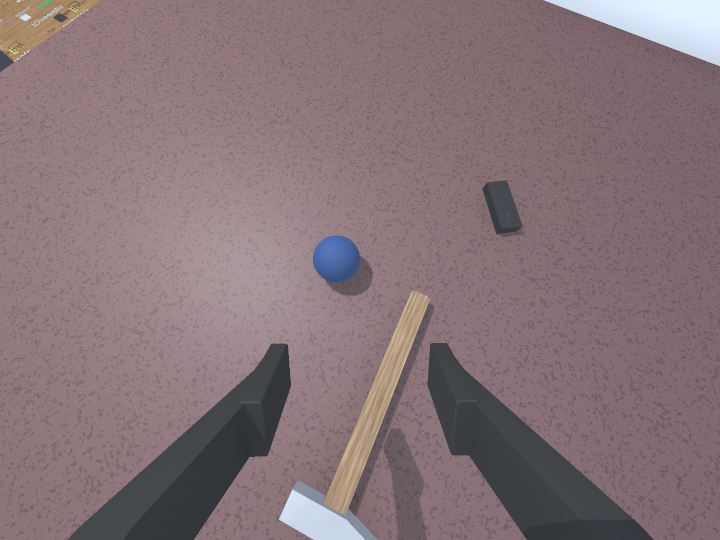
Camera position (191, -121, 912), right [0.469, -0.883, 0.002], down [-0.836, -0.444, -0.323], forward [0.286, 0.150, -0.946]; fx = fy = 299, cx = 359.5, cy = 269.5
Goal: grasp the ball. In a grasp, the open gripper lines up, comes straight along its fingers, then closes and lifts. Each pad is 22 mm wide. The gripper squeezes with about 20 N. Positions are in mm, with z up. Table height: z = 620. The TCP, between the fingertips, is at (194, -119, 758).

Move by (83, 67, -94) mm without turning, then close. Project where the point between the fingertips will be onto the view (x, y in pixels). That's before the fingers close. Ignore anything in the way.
(337, 246)

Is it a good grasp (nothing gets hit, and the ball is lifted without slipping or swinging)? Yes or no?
No
